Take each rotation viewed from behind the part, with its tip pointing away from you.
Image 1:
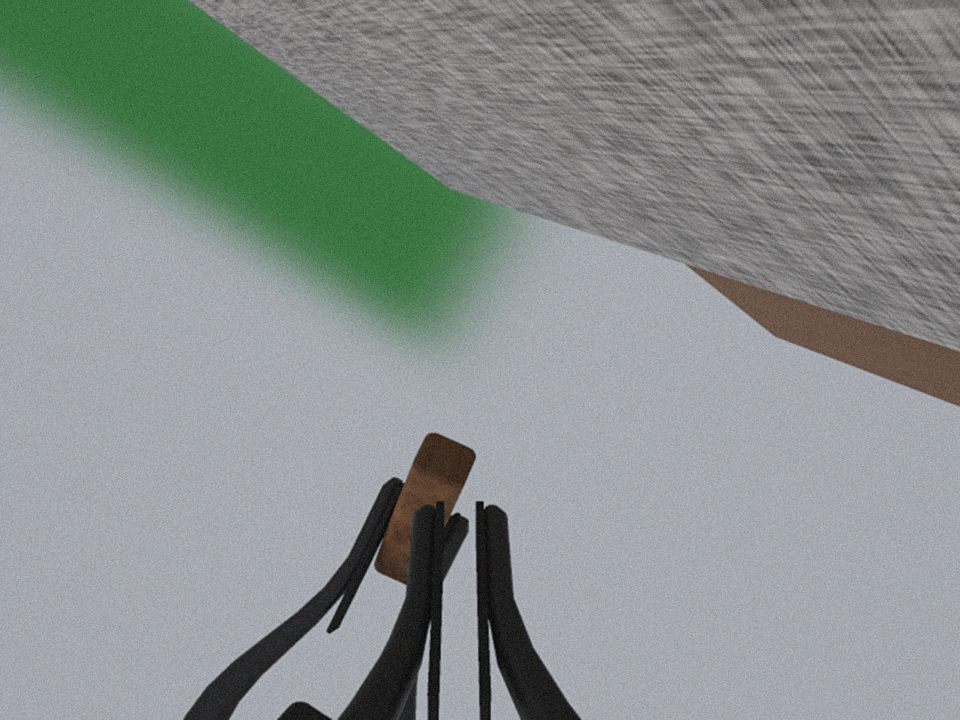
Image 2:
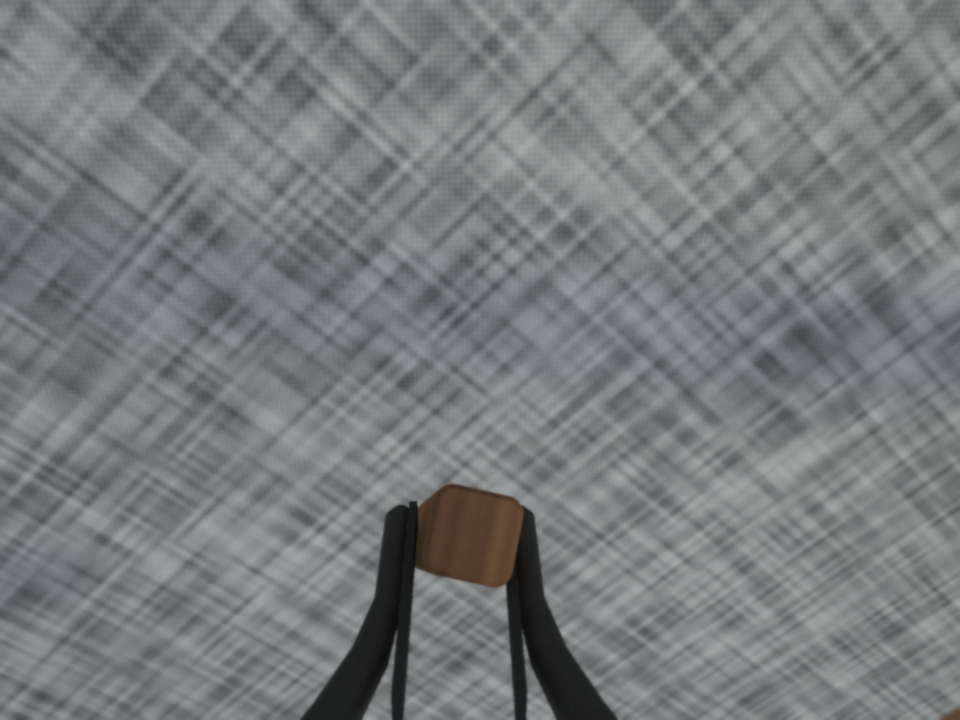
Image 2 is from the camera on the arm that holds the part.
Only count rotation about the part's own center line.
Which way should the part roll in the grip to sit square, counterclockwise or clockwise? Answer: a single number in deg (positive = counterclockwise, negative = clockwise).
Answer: 12

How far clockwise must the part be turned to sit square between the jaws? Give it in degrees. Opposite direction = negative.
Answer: -12
